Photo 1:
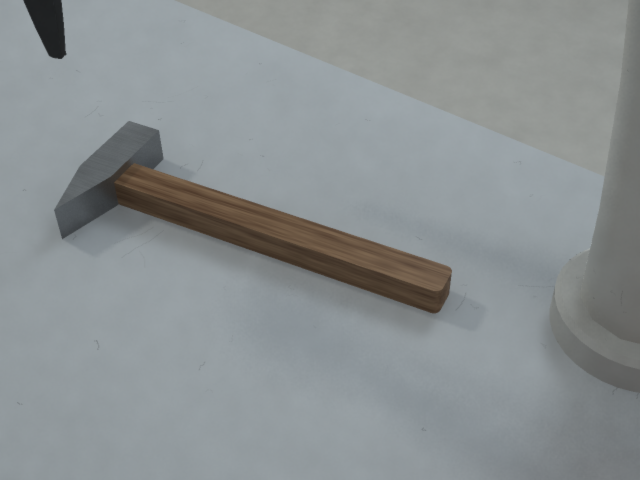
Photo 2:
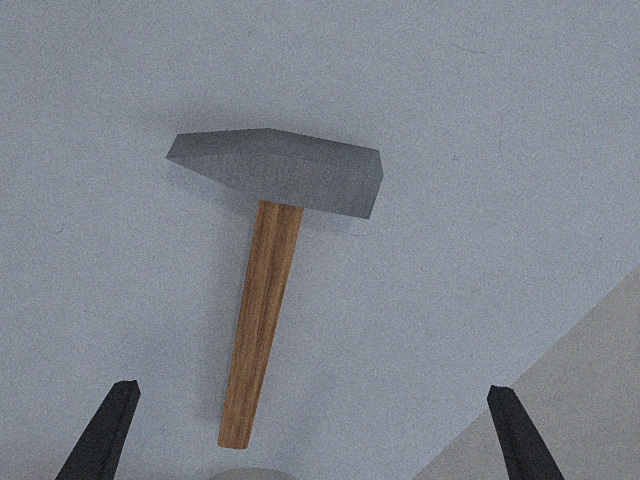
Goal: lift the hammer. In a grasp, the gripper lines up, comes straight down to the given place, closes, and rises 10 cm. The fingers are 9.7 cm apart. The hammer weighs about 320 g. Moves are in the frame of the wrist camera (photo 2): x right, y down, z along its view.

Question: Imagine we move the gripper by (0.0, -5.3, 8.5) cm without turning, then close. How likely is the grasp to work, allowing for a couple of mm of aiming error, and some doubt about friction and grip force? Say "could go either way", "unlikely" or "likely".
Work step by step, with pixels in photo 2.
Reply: Open fingertips: (207, 212) and (426, 216)
Their height above the table: 2.0 cm
Way in: clear.
The fingers overlap it by 0.3 cm from their tips.
They meet a corner or a slope.
That's too steep for friction to hold.
Answer: unlikely
